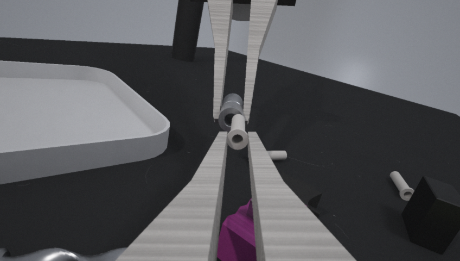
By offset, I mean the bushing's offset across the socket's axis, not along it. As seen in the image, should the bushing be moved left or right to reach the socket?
Left
